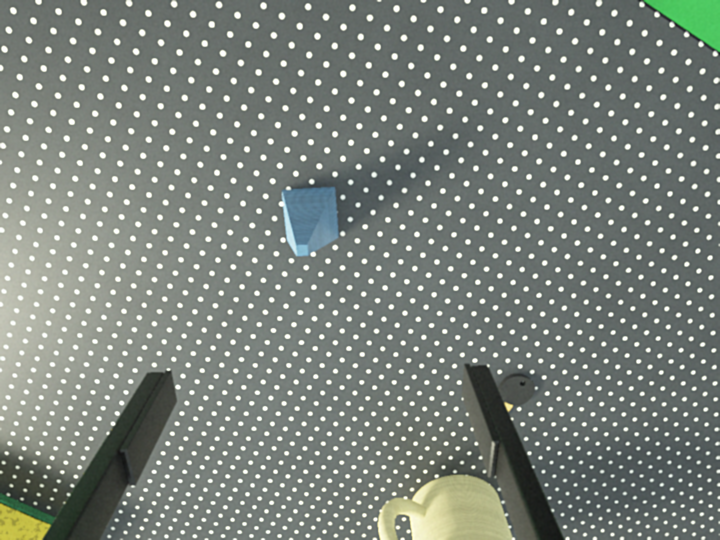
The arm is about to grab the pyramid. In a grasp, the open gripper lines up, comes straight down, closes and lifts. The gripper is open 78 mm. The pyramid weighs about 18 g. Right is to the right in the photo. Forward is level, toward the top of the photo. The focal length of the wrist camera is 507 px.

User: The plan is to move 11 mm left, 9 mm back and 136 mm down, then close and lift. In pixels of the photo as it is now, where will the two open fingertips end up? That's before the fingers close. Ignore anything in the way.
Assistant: [238, 243] and [386, 240]

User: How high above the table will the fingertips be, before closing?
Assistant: 25 mm

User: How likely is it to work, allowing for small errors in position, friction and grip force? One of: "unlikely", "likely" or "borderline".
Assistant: likely

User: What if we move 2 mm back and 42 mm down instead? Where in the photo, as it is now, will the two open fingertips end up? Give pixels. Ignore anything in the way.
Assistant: [214, 316] and [437, 312]

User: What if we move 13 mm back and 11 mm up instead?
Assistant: [169, 451] and [466, 444]

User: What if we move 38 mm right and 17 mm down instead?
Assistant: [317, 350] and [575, 345]

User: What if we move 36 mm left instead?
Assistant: [38, 386] and [328, 380]
